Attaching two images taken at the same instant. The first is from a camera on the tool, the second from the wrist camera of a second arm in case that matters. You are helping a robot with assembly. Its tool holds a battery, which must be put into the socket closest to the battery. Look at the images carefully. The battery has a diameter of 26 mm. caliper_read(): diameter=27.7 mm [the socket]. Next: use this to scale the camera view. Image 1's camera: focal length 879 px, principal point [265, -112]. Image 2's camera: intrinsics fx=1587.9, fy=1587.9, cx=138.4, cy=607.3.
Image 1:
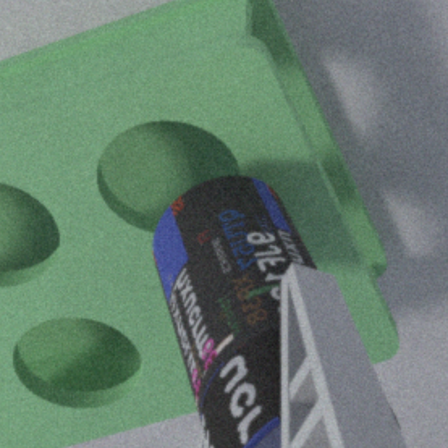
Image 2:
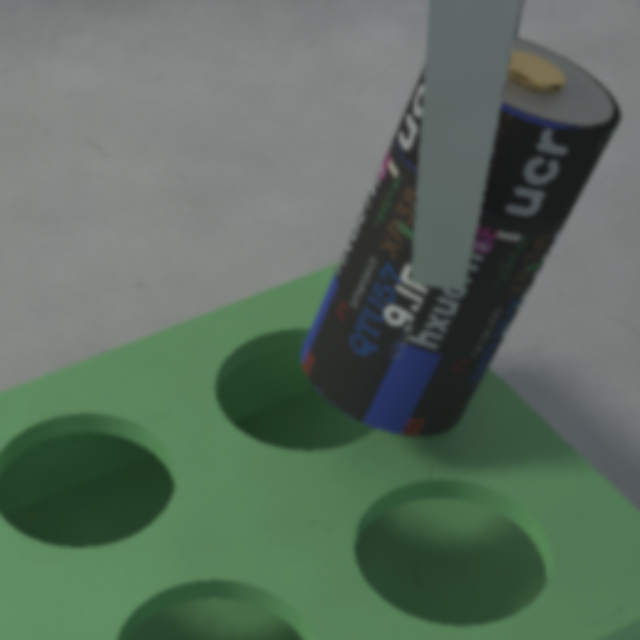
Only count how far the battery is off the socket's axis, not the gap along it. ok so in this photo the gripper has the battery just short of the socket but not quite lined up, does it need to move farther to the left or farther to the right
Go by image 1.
farther to the left

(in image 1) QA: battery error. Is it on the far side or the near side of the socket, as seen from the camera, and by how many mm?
Far side, 6.1 mm

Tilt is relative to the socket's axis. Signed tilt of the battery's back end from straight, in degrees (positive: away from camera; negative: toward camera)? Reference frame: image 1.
-7°

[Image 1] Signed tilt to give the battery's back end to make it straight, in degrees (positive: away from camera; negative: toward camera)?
+7°

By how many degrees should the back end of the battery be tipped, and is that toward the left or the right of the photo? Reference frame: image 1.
18°, toward the left.

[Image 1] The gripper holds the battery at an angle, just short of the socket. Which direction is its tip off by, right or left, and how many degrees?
Left, 18 degrees

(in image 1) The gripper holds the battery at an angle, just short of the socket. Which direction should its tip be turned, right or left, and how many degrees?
Right, 18 degrees
